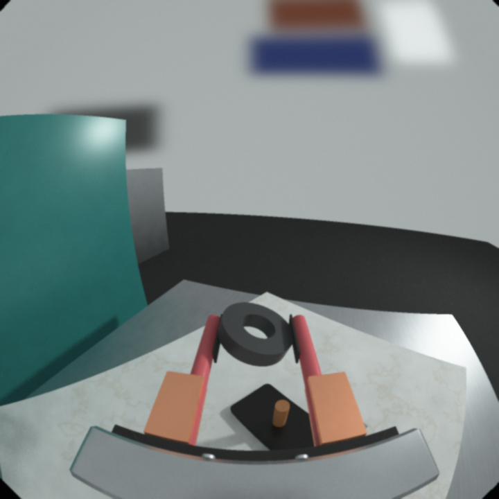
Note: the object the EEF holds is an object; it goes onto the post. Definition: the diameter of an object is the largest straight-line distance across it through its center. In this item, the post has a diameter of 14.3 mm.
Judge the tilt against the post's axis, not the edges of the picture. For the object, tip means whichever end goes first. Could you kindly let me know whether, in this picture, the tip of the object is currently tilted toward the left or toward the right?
The tip is tilted toward the left.
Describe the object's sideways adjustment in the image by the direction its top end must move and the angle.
Left, 20°
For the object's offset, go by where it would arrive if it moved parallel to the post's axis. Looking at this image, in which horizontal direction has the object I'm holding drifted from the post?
To the left.
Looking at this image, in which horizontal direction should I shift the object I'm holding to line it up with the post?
To the right.
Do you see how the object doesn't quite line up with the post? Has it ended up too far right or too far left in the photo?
It's ended up too far left.
